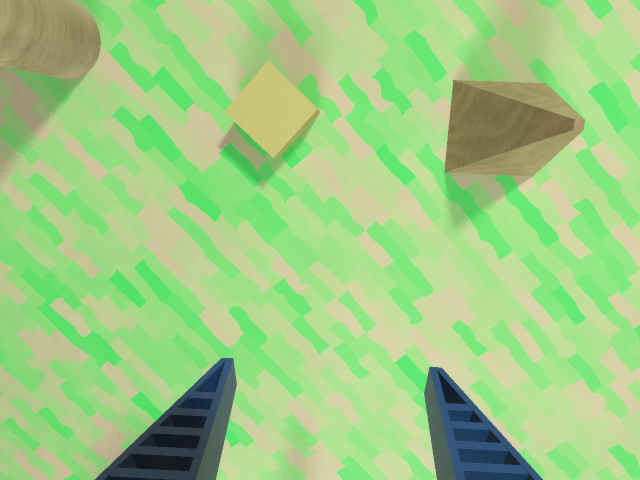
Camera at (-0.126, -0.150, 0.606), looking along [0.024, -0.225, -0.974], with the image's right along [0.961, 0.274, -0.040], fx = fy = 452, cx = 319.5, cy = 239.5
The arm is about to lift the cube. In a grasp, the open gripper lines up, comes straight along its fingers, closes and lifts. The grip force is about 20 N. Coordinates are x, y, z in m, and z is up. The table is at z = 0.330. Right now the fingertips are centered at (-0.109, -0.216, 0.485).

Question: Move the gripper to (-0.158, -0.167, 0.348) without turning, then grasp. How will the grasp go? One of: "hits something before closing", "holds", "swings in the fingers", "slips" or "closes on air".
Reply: slips
